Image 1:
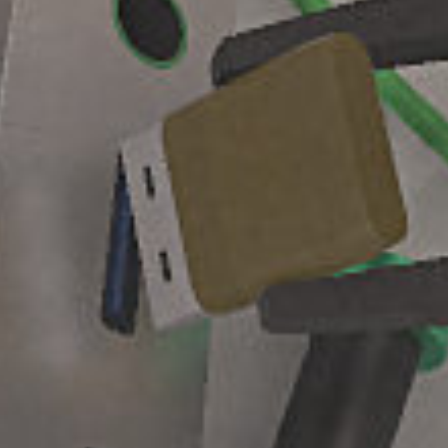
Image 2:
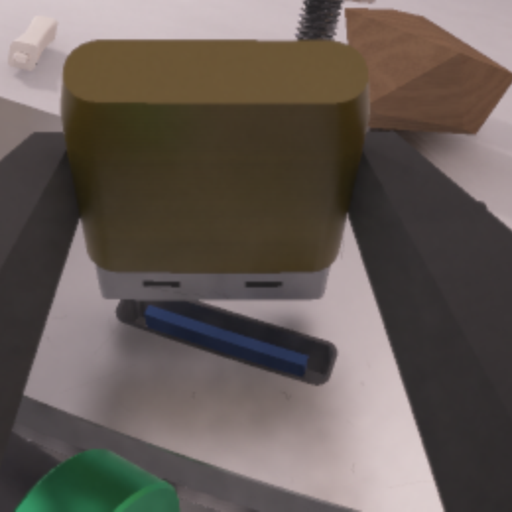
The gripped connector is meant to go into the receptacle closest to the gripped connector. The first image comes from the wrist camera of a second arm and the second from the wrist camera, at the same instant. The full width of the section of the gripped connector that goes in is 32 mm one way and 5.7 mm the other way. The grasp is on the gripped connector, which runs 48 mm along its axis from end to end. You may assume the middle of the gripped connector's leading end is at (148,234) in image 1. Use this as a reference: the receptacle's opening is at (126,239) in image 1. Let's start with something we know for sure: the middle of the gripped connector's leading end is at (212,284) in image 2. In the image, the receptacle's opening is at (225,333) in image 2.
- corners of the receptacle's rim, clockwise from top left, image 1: (121,148), (149,162), (131,334), (102,322)
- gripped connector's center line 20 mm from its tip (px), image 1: (232,196)
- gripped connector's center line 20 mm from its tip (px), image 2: (213,212)
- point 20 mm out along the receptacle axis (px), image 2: (225,271)
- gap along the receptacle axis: 9.3 mm
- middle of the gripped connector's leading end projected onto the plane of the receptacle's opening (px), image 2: (213,311)
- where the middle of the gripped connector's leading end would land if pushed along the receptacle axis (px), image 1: (112,250)
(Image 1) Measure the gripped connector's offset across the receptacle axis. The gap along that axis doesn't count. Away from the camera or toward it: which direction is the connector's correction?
Away from the camera.
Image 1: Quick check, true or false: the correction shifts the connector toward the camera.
False
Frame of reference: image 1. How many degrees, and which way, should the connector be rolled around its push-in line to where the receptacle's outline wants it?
20.3° clockwise.
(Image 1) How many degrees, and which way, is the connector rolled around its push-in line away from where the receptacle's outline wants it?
20.3° counterclockwise.
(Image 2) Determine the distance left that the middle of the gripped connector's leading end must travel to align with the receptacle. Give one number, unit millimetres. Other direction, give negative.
-1.8
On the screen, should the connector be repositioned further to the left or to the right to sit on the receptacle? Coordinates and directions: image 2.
It should be repositioned further to the right.
